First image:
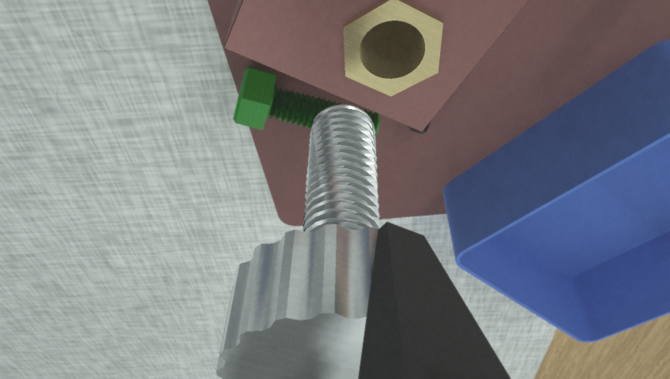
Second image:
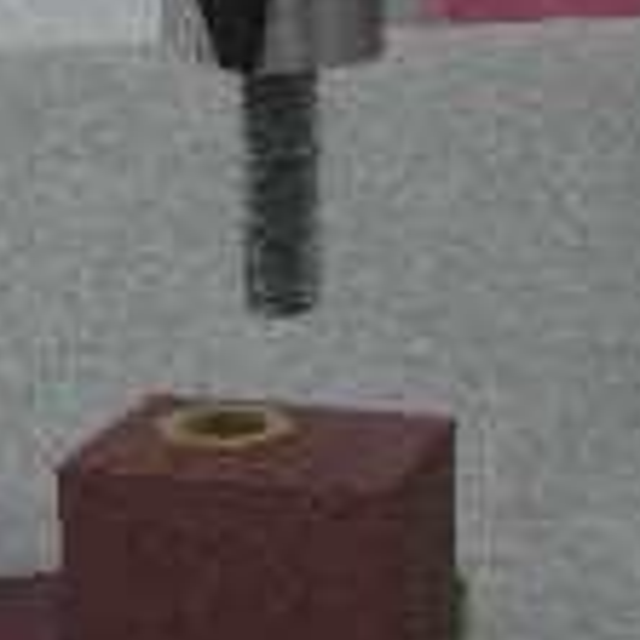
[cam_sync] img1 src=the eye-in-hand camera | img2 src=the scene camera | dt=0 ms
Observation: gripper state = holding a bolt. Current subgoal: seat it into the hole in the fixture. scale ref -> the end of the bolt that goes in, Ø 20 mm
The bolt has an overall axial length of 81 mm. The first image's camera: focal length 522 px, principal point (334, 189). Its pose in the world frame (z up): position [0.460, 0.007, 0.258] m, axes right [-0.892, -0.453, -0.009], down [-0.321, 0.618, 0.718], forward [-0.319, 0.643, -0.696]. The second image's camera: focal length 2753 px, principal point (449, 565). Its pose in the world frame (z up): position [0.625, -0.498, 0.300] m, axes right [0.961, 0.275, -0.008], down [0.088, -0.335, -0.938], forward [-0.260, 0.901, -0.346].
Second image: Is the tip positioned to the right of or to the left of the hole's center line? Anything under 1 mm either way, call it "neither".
right

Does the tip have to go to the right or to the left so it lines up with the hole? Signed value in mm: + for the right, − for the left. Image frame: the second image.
-14.2

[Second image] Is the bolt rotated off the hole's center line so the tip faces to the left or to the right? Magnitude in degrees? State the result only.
left, 1°

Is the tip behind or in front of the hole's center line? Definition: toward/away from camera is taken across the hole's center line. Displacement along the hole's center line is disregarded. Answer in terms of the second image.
behind

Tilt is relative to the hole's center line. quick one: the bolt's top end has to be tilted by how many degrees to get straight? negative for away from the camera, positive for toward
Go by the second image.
-2°

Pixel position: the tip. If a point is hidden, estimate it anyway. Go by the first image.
(342, 129)

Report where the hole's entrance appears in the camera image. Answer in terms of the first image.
(392, 50)

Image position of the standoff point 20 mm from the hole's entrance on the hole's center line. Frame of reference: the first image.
(396, 86)

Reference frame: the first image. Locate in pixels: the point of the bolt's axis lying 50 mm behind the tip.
(340, 256)

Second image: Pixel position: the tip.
(281, 308)

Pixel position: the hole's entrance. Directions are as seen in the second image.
(225, 425)

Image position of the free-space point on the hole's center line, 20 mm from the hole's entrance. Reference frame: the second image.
(222, 343)

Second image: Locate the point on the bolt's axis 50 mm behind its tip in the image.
(279, 100)

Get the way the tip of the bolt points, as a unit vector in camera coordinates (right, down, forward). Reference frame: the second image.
[-0.01, 0.93, 0.38]

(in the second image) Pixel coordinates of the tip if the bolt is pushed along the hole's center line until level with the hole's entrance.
(284, 405)

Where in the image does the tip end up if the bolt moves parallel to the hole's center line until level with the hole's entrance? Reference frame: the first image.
(342, 84)

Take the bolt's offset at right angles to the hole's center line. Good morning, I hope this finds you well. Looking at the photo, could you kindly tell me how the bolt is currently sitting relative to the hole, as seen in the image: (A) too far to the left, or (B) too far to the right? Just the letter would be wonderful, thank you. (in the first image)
A

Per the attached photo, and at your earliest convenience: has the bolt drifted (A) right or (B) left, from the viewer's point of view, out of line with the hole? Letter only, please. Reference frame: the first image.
B
